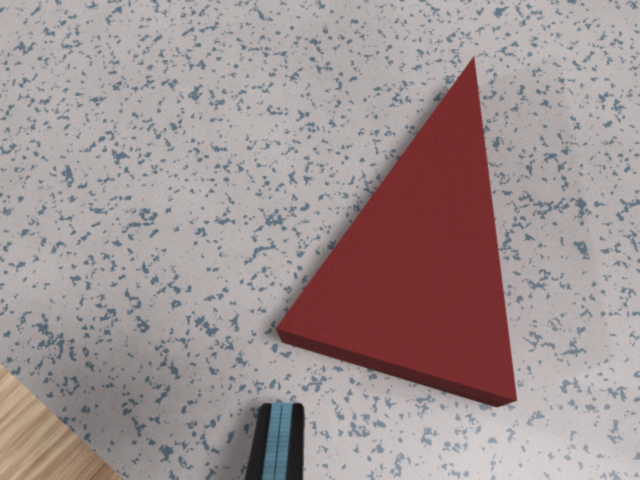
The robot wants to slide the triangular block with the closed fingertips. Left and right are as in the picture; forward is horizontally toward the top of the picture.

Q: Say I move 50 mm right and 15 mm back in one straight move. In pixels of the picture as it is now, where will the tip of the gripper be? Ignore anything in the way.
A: [500, 475]

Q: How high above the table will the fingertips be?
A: 15 mm

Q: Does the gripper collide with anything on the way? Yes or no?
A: No
